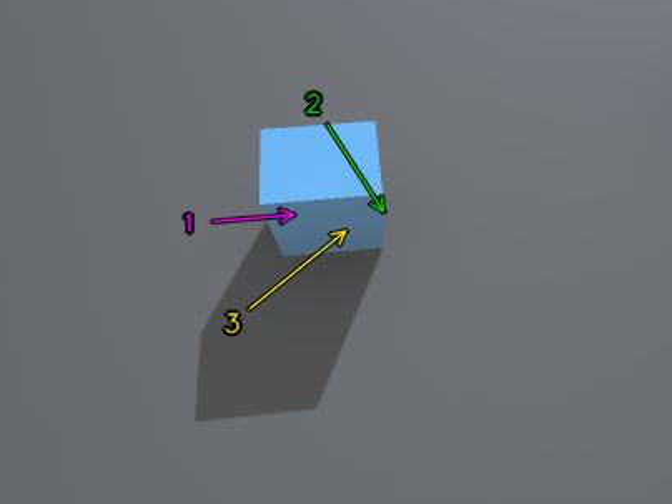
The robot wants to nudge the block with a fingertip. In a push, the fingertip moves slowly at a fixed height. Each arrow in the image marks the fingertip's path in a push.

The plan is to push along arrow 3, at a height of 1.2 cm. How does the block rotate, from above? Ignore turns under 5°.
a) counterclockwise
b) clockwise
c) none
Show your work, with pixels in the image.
The push goes from [249, 309] to [345, 231].
In the image, it goes mostly right.
The center of mass is at [326, 192]. Projected to the push's height, it's at [329, 206].
The push's line passes below the center of mass.
Pushing right, below the center of mass, turns it counterclockwise.
Answer: a
